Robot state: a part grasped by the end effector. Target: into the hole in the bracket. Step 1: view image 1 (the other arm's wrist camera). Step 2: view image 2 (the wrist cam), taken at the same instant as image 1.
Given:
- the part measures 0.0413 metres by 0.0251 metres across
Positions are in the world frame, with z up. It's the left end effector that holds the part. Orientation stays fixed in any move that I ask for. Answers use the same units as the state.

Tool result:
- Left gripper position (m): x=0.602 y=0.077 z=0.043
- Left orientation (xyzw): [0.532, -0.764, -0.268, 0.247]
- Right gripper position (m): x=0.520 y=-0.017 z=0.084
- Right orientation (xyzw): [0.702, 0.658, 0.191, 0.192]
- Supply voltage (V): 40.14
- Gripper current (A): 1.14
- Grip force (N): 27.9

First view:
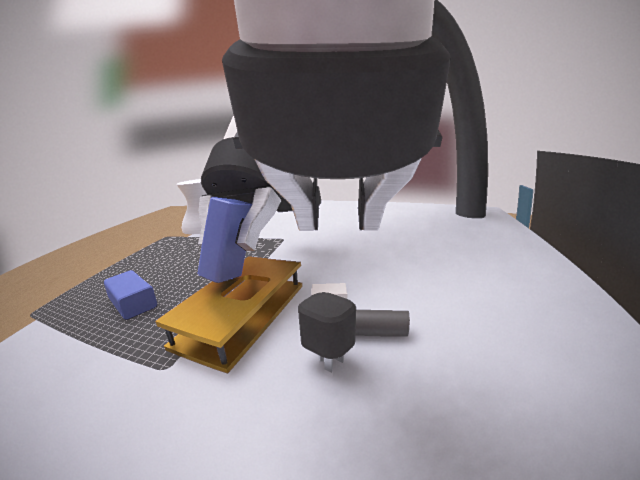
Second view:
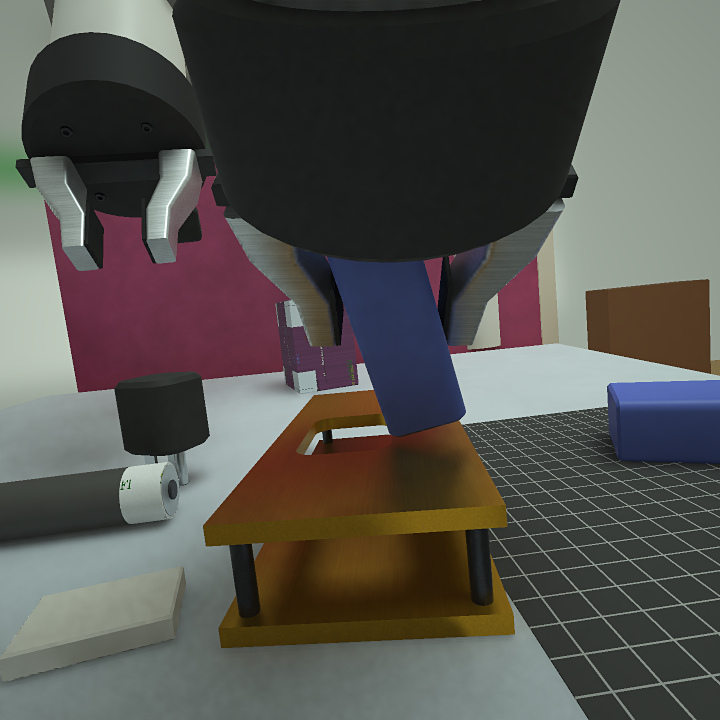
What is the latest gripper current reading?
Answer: 1.14 A
